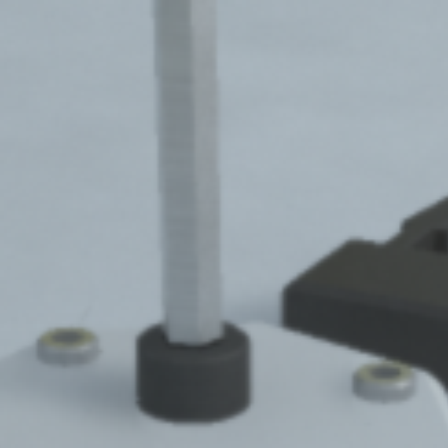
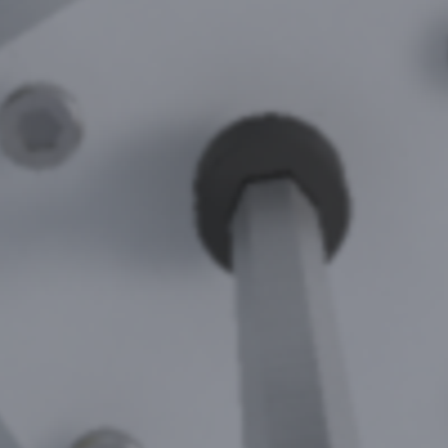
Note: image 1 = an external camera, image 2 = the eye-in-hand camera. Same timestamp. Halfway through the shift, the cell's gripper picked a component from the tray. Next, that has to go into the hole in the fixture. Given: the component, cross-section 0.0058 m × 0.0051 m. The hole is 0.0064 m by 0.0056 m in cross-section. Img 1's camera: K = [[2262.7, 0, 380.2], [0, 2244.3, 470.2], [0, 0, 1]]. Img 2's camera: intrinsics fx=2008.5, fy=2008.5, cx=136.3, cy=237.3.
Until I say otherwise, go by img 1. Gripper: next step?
It's lined up and straight, so guide it straight in.
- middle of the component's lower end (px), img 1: (192, 336)
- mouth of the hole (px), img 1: (192, 337)
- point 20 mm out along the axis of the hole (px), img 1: (188, 135)
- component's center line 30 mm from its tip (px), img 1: (184, 26)
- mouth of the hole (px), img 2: (272, 213)
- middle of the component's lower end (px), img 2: (273, 214)
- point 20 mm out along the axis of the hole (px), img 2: (285, 309)
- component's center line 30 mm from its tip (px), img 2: (292, 375)
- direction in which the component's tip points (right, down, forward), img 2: [0.03, -0.30, 0.95]
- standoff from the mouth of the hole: 0 mm
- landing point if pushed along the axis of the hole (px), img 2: (273, 213)
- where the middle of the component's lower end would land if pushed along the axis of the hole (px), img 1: (192, 338)

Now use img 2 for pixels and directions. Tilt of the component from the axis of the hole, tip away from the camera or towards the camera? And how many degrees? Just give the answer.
0°
